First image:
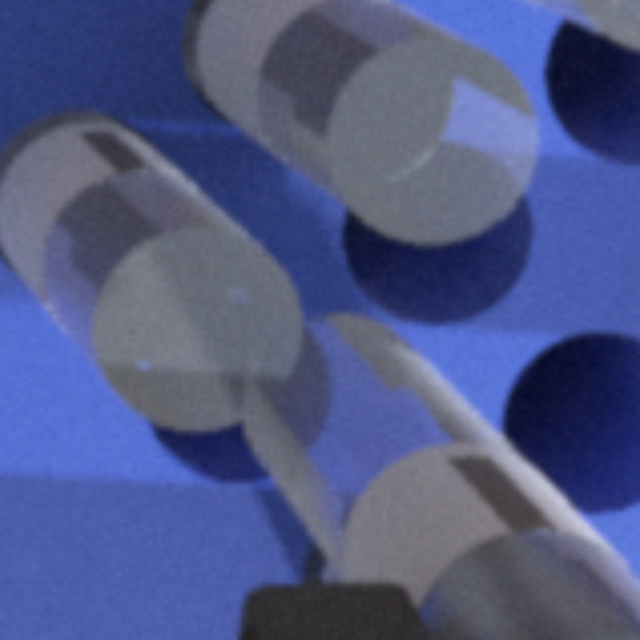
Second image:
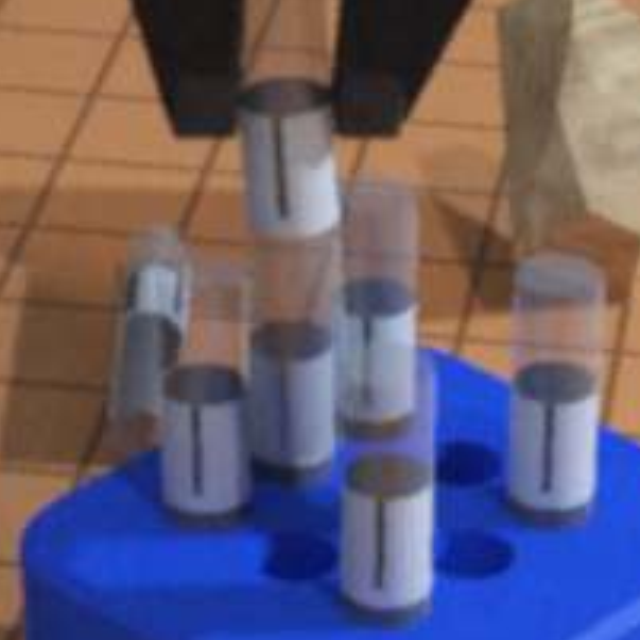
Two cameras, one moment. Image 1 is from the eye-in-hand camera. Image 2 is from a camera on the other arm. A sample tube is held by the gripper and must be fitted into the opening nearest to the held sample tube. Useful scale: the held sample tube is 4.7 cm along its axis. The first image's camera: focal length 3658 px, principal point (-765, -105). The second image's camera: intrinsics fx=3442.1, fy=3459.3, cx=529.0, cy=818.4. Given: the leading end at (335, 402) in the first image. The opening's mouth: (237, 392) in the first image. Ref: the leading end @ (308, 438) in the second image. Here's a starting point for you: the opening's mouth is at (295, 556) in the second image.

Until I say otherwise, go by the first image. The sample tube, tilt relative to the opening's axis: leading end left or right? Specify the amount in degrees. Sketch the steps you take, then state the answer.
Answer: Leading end at (335, 402)
30 mm back along its center line: (500, 603)
If it were straight, that would be at (547, 609)
The difference has a component of 47.0 px left
At about 27.92 px/mm, that's 47.0 / 27.92 = 1.7 mm
Its back end leans asin(1.7 / 30) = 3° that way, so its leading end points right
So: 3° right

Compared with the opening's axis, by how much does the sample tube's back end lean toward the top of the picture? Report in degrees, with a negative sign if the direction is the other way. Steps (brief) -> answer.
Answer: Leading end at (335, 402)
30 mm back along its center line: (500, 603)
If it were straight, that would be at (547, 609)
The difference has a component of 5.3 px toward the top of the picture
At about 26.78 px/mm, that's 5.3 / 26.78 = 0.2 mm
Its back end leans asin(0.2 / 30) = 0° that way
So: 0

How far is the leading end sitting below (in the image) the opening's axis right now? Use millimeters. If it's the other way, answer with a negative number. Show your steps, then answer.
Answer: Leading end at (335, 402), opening at (237, 392)
Gap along the axis ≈ 11.6 mm
Pushed straight in, it lands at (272, 340)
Its miss has a component of 52.3 px toward the top of the picture
Scale that way ≈ 20.56 px/mm
Offset = 52.3 / 20.56 = 2.5 mm
So: -2.5

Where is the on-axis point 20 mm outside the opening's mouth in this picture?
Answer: (346, 510)

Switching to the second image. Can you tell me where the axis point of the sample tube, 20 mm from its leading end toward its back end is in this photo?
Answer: (294, 250)

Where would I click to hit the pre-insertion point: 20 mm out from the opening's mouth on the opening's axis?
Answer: (293, 375)

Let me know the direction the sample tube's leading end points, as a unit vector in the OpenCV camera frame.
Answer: [0.02, 0.80, 0.60]

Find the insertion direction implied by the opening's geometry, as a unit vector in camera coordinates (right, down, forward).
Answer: [-0.03, 0.80, 0.60]

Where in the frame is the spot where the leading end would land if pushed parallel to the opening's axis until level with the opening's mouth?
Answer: (308, 541)

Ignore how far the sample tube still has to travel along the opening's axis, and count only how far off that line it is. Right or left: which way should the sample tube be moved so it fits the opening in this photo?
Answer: left

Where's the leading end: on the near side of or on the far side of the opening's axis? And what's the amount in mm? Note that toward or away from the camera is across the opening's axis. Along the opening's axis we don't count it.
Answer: 2.7 mm to the far side

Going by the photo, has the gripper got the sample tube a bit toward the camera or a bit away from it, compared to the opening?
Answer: A bit away from the camera, 2.7 mm.
